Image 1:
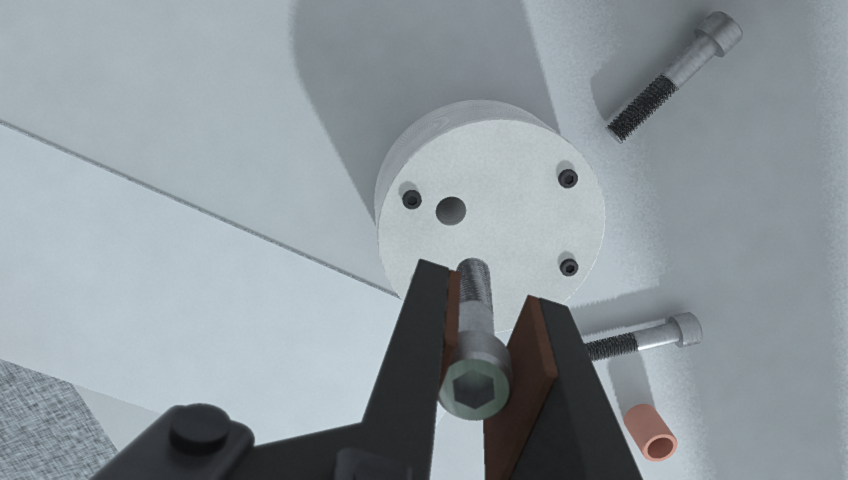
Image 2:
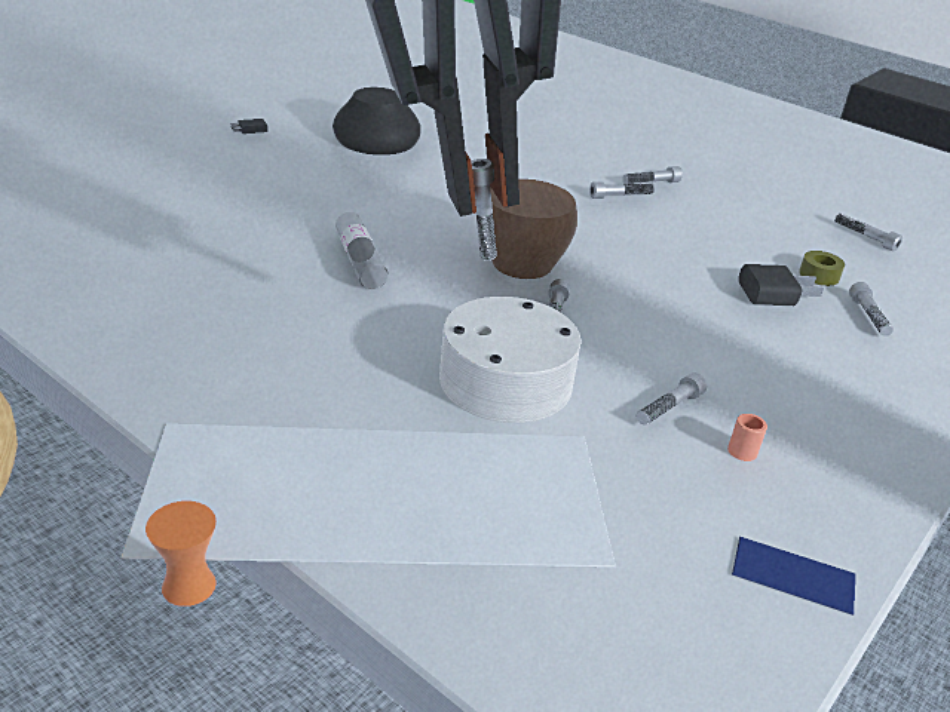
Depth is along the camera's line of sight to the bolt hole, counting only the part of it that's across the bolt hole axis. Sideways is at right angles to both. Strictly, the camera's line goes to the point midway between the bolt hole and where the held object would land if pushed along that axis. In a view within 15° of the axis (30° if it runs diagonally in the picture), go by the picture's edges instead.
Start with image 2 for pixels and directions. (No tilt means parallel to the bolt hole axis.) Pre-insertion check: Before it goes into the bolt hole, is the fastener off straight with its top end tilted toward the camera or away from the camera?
Its top end is tilted 3° toward the camera.
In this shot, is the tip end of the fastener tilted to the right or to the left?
It's tilted to the right.
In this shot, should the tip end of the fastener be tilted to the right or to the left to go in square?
It should be tilted to the left.
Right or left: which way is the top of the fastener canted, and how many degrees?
Left, 10 degrees
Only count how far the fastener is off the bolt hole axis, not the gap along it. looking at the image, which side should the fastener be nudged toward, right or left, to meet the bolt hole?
right
